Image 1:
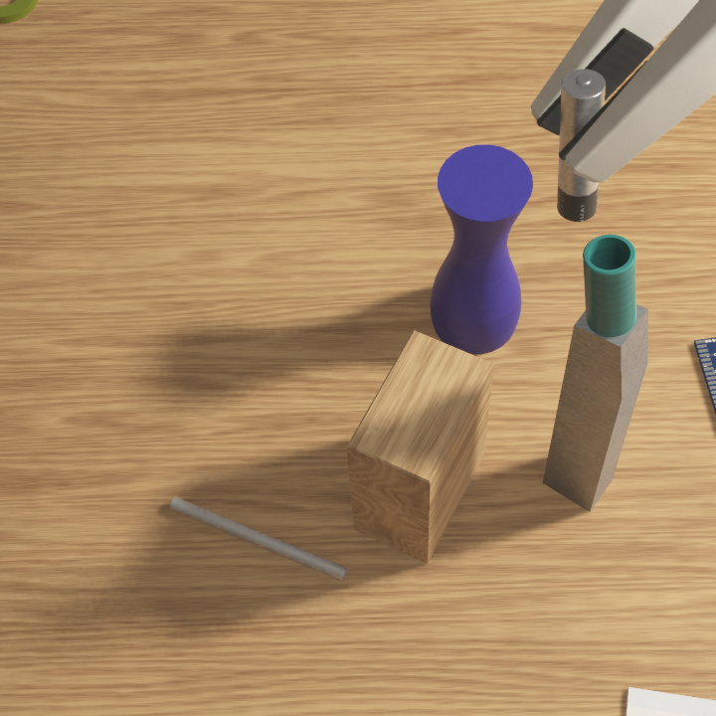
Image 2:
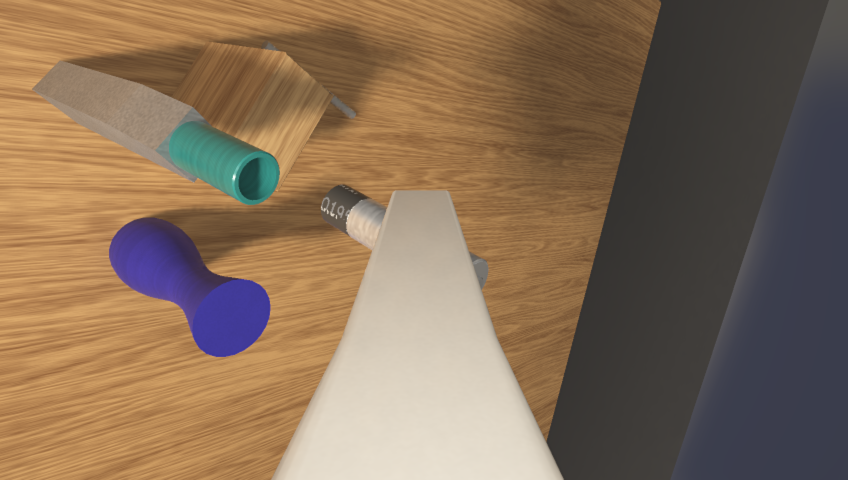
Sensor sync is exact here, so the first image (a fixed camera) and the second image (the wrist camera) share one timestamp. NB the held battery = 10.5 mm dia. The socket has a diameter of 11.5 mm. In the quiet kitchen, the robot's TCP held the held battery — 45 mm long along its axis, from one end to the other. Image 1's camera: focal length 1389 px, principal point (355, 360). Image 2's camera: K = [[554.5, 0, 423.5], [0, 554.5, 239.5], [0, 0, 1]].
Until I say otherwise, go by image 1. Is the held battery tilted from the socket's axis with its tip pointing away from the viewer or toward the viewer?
toward
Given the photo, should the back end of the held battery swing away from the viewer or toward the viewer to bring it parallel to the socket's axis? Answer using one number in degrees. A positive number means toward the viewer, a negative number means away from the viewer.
1.8
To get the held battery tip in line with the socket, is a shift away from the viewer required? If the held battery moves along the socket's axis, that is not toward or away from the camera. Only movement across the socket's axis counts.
yes
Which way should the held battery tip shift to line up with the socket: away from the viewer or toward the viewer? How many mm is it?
away, 0.9 mm
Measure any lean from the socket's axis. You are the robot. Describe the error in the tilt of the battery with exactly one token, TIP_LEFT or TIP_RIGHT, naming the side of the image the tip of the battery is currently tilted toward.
TIP_LEFT
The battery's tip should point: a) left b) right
b
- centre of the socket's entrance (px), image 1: (609, 253)
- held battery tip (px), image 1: (576, 208)
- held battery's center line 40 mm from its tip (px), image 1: (582, 95)
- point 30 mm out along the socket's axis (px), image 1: (607, 180)
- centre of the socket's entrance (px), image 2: (257, 179)
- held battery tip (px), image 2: (337, 203)
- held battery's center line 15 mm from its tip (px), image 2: (377, 227)
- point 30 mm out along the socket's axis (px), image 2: (339, 220)
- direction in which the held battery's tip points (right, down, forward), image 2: [-0.72, -0.40, 0.57]
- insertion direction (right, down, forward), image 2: [-0.77, -0.37, 0.52]
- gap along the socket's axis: 20.9 mm
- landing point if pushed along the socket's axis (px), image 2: (283, 177)
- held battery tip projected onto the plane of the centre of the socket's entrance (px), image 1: (579, 257)
